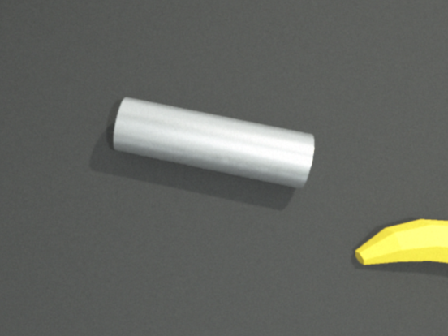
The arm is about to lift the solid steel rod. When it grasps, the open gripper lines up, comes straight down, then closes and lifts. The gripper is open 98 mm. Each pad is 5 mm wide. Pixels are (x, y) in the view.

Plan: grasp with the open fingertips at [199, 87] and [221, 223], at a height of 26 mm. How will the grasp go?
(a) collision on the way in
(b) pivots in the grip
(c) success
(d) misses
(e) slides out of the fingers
e
